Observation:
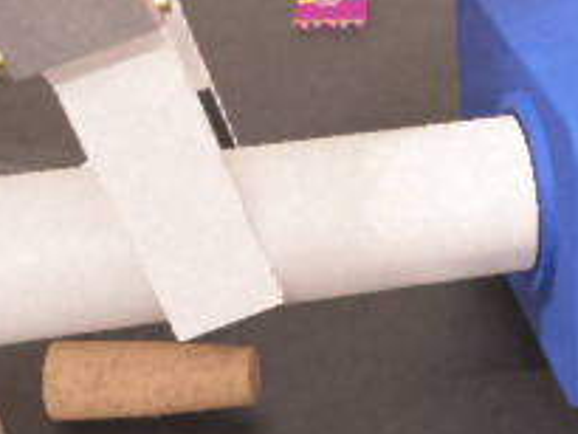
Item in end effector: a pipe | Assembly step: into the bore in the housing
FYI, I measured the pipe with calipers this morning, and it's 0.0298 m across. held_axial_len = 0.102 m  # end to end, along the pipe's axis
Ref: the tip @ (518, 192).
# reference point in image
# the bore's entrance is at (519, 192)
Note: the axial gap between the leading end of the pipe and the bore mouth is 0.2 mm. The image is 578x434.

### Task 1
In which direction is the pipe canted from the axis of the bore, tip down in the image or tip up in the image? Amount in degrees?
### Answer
0 deg

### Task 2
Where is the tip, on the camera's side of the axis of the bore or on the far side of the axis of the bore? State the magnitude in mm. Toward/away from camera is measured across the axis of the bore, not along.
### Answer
Hard to tell from this view: probably between 9.0 mm to the camera's side and 3.0 mm to the far side. A closer look or another angle would help.

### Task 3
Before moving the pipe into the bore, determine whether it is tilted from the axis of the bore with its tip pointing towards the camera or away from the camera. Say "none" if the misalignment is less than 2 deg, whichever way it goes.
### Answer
none

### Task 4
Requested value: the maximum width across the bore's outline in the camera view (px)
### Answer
156 px

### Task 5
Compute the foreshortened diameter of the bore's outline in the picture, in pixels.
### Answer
32 px

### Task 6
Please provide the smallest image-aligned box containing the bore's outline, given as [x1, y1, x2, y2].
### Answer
[501, 115, 538, 269]

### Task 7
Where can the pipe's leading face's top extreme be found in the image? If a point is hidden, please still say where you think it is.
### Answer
(508, 116)

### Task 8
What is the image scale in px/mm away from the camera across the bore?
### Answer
1.1

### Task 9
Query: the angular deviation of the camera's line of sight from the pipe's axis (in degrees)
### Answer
78 deg

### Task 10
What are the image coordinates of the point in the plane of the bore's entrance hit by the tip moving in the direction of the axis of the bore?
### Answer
(519, 192)
